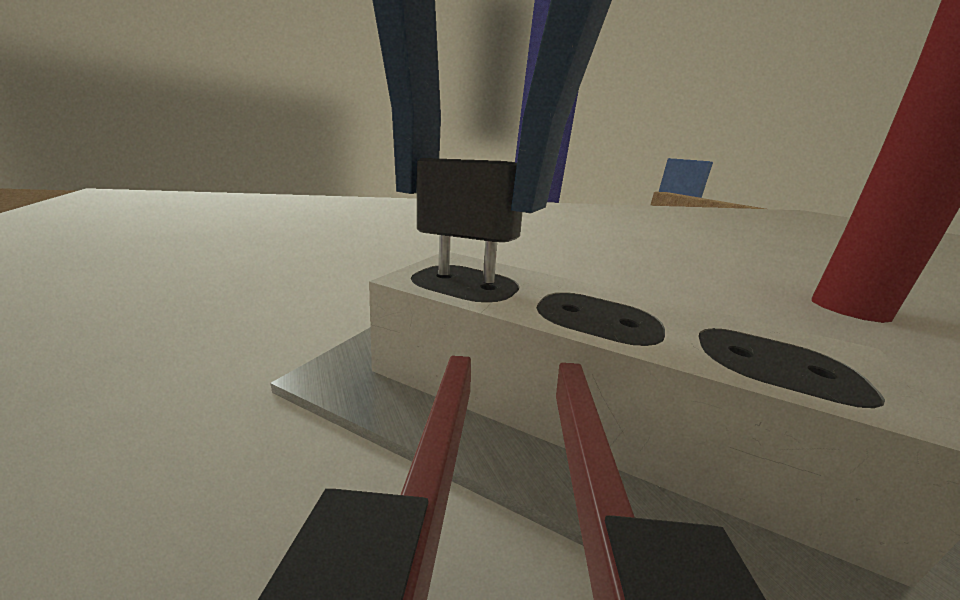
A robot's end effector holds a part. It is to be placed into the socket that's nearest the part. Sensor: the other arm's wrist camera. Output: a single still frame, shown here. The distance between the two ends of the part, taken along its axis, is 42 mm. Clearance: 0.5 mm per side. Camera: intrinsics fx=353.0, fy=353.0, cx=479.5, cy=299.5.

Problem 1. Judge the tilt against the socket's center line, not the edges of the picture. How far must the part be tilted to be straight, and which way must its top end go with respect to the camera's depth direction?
5 degrees, top end toward the camera
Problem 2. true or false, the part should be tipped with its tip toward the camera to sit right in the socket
false
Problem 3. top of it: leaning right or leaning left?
left
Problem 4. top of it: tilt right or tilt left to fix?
right
